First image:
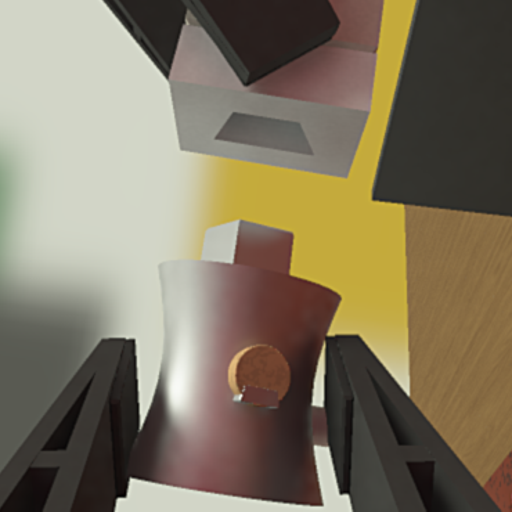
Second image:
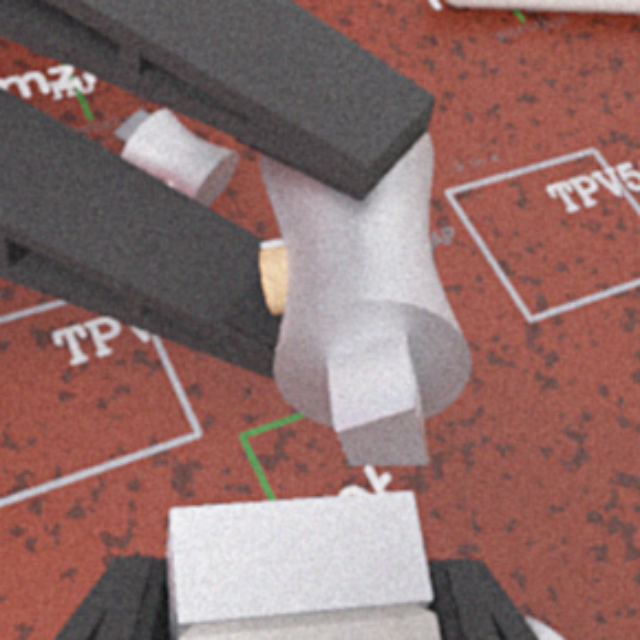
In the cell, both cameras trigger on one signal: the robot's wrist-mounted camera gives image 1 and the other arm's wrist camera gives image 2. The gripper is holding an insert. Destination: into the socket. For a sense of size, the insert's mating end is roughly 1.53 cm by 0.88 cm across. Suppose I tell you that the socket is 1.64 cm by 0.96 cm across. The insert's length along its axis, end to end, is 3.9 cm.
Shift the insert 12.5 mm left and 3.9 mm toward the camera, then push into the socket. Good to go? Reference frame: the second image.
No. Swing the insert's rear end 3° left and 3° toward the camera, pivoting on its leading end. Twist it 19° counterclockwise, as seen from its rear end. Then make that move, and guide it straight in.

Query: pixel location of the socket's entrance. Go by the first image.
[265, 132]

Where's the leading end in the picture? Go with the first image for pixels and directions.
[257, 232]

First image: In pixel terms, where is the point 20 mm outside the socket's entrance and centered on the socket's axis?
[240, 255]

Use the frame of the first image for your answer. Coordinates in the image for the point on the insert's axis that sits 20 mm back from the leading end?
[240, 356]

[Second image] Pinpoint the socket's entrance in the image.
[275, 551]

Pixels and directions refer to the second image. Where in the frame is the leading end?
[382, 443]

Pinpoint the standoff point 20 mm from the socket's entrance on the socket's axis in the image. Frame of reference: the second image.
[254, 371]

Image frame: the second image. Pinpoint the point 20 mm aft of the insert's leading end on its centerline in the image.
[362, 288]

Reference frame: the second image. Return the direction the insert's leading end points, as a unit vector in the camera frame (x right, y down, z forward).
[0.07, 0.84, -0.54]

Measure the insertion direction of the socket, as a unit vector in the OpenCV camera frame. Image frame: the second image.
[0.12, 0.86, -0.49]

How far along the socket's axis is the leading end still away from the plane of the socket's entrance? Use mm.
11.2 mm

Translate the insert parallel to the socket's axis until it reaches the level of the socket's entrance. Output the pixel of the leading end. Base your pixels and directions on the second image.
[400, 544]

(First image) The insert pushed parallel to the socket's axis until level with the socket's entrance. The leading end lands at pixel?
[269, 171]
